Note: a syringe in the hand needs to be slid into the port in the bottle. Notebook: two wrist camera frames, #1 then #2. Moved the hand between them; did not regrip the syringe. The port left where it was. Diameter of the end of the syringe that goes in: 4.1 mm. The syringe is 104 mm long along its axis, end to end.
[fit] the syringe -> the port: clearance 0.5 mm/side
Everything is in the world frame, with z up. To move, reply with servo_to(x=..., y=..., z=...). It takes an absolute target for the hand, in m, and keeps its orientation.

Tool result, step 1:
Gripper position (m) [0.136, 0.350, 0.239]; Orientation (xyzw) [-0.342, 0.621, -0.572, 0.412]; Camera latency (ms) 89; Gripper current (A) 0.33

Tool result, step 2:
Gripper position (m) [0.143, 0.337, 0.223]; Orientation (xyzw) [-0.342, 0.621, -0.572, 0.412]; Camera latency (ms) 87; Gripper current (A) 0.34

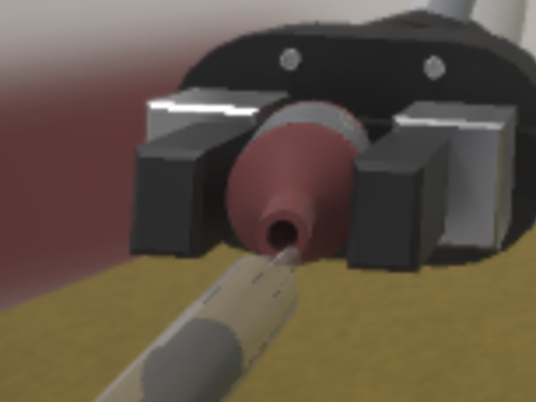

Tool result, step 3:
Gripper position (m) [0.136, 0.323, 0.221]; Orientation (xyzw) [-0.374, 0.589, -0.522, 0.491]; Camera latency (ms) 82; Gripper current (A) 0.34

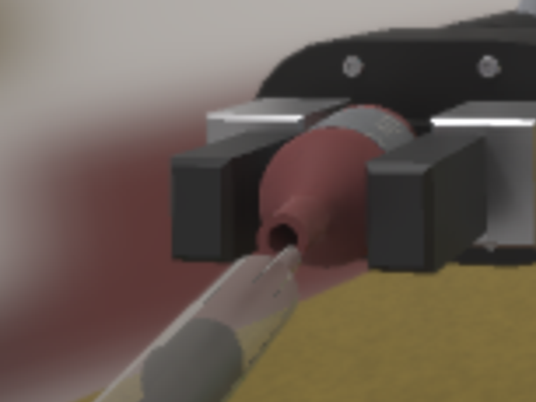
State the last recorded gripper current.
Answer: 0.34 A
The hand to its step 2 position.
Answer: servo_to(x=0.143, y=0.337, z=0.223)
